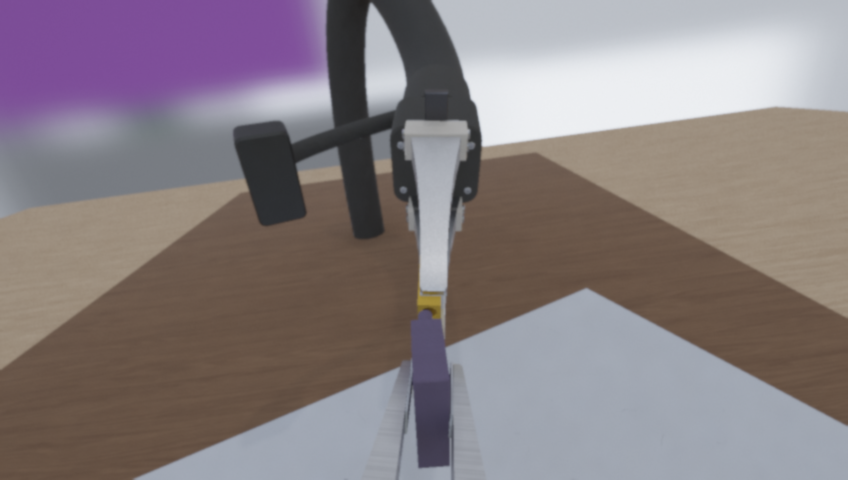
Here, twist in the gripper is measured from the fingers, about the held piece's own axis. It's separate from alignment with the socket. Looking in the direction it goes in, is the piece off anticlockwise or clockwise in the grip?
anticlockwise

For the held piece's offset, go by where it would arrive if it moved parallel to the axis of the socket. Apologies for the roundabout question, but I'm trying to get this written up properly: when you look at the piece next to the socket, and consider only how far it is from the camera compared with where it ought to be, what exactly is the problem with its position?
It's too close to the camera

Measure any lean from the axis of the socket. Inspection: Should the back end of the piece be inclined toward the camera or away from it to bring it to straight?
The back end should be inclined 14.5° away from the camera.

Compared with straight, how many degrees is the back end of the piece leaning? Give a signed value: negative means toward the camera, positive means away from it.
-14.5°

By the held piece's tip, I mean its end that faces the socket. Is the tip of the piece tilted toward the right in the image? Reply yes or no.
no

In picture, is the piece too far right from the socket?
No
